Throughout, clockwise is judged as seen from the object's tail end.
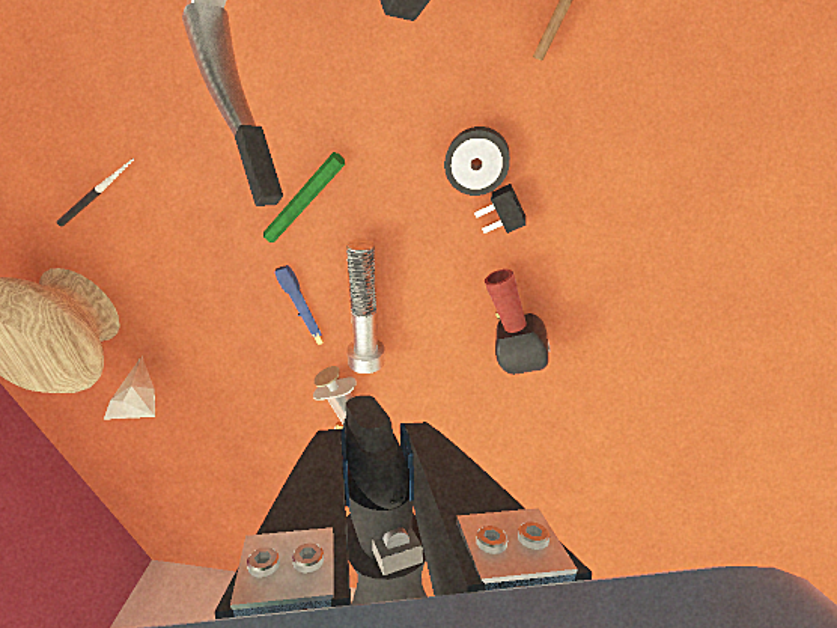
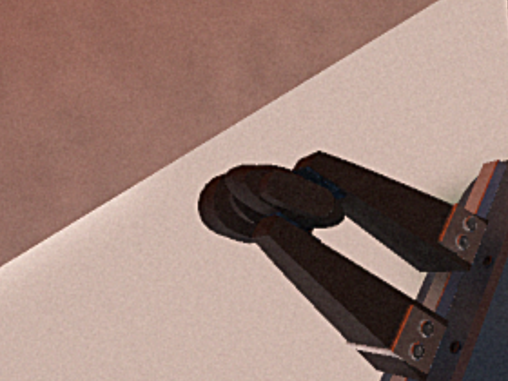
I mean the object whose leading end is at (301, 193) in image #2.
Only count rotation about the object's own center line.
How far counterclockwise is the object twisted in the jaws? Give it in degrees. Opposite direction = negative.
-12
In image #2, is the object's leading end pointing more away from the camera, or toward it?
toward
